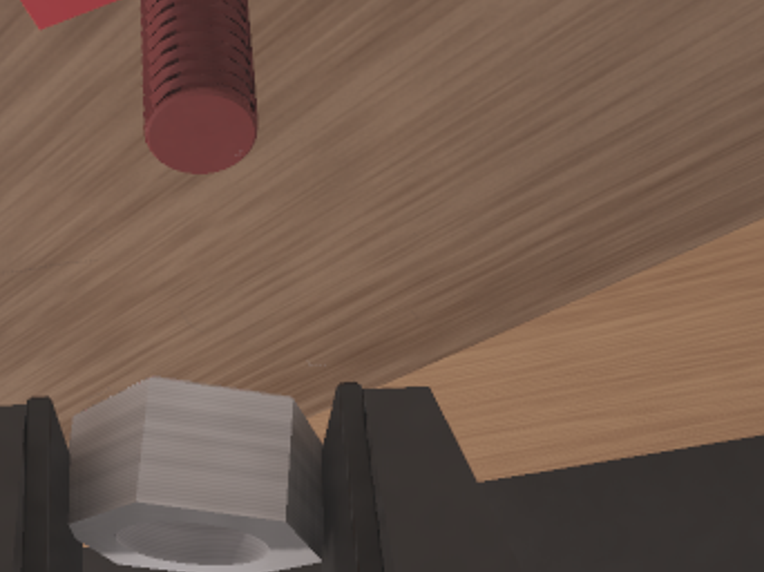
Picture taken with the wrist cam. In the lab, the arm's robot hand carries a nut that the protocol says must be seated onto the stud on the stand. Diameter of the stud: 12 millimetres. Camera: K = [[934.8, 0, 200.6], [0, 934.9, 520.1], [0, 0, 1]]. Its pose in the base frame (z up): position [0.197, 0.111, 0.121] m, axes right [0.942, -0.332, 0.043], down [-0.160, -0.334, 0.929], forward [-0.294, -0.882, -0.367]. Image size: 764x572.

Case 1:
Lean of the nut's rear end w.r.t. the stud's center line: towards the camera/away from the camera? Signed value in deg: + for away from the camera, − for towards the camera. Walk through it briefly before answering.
Leading end at (203, 431)
10 mm back along its center line: (192, 542)
If it were straight, that would be at (208, 540)
The difference has a component of 3.1 px away from the camera
At about 4.22 px/mm, that's 3.1 / 4.22 = 0.7 mm
Its rear end leans asin(0.7 / 10) = 4° that way, so its leading end points towards the camera
Final answer: 4

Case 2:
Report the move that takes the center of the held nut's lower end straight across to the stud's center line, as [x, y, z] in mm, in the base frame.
[0.3, -3.4, 0.0]

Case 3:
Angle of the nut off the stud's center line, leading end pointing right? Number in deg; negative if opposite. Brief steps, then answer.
Leading end at (203, 431)
10 mm back along its center line: (192, 542)
If it were straight, that would be at (208, 540)
The difference has a component of 16.2 px left
At about 12.15 px/mm, that's 16.2 / 12.15 = 1.3 mm
Its rear end leans asin(1.3 / 10) = 7° that way, so its leading end points right
Final answer: 7

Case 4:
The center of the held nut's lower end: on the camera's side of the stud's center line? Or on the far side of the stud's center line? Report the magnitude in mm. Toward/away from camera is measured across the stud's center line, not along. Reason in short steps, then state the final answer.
Leading end at (203, 431), stud at (201, 136)
Gap along the axis ≈ 35.4 mm
Pushed straight on, it lands at (187, 114)
Its miss has a component of 23.4 px towards the camera
Scale that way ≈ 7.51 px/mm
Offset = 23.4 / 7.51 = 3.1 mm
Final answer: camera's side, 3.1 mm

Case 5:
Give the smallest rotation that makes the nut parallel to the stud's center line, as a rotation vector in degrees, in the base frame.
[-2, 9, 0]

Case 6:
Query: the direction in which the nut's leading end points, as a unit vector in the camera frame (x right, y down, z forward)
[0.09, -0.95, 0.29]
